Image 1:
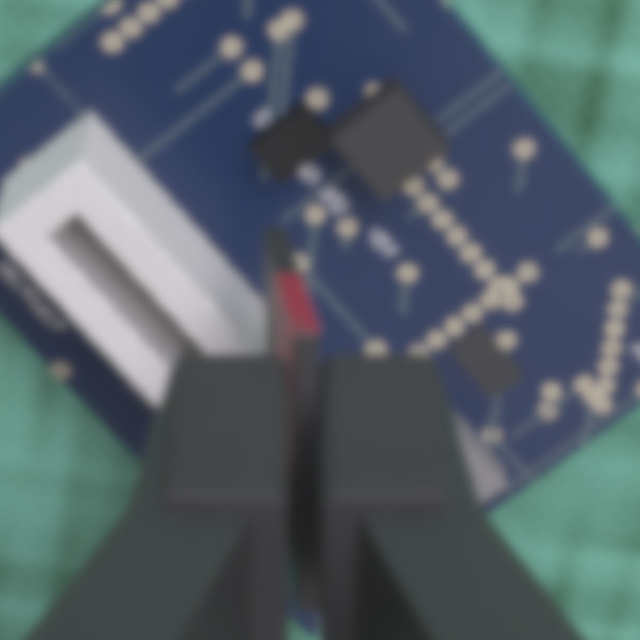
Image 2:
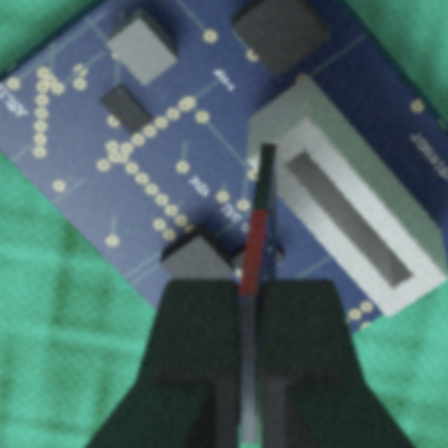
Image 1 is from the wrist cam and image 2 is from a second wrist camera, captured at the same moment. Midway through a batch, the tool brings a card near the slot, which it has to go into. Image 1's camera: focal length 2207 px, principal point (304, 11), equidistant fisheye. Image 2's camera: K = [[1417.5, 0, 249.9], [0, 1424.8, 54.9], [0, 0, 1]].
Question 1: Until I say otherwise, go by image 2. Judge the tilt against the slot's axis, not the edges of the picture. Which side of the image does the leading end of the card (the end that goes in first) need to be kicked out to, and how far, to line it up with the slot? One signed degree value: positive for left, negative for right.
4°

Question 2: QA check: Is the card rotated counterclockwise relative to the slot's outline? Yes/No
No

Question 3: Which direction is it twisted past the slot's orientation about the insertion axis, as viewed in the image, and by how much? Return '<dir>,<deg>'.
clockwise,39

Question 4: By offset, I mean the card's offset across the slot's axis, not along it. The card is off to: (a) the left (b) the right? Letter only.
a

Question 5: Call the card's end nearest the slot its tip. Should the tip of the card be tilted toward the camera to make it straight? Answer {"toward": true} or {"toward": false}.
{"toward": false}

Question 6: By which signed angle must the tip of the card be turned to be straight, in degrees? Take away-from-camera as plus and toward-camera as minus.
+7°

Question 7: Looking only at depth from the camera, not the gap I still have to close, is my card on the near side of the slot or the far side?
It's on the near side.

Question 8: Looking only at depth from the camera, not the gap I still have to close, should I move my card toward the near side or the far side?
Toward the far side.

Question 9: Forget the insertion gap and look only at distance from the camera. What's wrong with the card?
Too close to the camera.
